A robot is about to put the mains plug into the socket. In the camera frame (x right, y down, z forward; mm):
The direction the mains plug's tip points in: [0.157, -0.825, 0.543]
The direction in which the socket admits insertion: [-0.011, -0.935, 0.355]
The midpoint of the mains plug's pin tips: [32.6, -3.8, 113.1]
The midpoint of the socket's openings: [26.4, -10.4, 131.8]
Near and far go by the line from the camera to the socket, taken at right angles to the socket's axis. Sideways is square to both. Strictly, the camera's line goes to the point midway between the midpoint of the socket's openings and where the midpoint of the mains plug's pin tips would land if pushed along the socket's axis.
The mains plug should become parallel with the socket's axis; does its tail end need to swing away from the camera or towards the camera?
Away

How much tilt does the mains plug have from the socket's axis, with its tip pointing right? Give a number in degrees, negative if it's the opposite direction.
+6

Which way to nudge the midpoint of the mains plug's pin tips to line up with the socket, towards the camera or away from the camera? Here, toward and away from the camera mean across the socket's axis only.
Away

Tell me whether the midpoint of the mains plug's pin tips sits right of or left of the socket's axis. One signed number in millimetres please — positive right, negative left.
+9.8
